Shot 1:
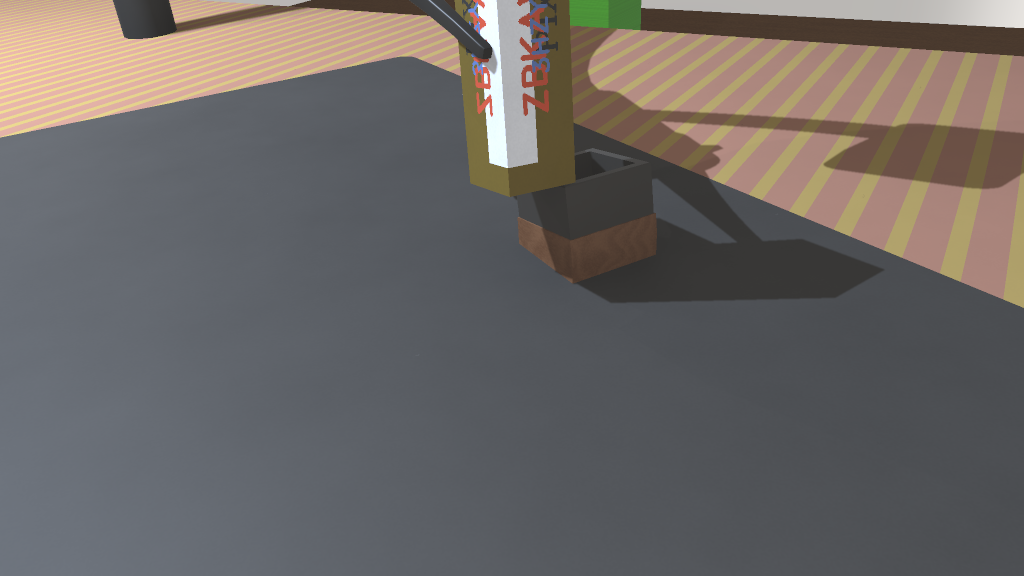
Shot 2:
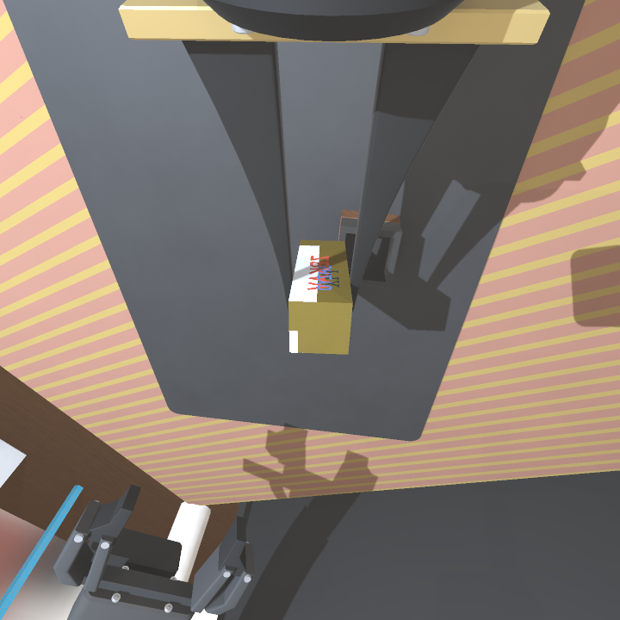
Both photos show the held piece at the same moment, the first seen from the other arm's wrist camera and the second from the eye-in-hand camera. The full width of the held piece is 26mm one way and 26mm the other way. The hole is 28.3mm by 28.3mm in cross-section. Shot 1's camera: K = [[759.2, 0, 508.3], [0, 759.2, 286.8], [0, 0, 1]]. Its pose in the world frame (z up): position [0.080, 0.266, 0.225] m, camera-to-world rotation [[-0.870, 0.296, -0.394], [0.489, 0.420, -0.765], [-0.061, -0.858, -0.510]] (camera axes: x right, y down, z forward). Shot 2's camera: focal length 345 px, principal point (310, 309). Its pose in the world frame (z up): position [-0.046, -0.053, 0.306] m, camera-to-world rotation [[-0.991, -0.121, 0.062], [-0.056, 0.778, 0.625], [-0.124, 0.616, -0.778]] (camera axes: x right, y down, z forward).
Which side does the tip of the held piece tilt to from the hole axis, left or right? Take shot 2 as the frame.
Left
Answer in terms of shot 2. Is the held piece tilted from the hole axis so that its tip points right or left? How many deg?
4 deg left
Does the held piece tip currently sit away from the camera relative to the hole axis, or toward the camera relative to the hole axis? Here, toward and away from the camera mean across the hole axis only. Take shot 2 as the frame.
Away
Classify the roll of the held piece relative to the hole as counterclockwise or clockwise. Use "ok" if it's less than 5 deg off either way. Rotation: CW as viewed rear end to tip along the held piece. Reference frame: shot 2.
ok
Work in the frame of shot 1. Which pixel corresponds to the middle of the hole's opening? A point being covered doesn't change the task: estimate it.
(580, 165)
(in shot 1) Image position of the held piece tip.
(522, 182)
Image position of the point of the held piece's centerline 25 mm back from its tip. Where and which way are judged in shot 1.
(517, 108)
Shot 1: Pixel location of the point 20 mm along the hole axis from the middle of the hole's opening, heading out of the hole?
(574, 110)
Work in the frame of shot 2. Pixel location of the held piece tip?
(321, 261)
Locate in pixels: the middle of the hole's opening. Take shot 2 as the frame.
(366, 258)
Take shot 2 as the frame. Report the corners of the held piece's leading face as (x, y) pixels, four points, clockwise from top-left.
(300, 239), (344, 241), (341, 280), (300, 279)
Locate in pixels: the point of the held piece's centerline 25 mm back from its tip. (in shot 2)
(321, 278)
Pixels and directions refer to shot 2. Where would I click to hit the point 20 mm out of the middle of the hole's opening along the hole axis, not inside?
(367, 271)
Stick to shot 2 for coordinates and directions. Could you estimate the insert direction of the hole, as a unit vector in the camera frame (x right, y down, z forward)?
[0.11, -0.50, 0.86]
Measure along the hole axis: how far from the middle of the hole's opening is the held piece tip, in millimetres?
1.1 mm
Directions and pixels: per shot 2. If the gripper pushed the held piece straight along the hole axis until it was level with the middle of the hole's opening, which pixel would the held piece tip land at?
(322, 260)
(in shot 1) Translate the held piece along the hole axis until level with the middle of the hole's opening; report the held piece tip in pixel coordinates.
(522, 186)
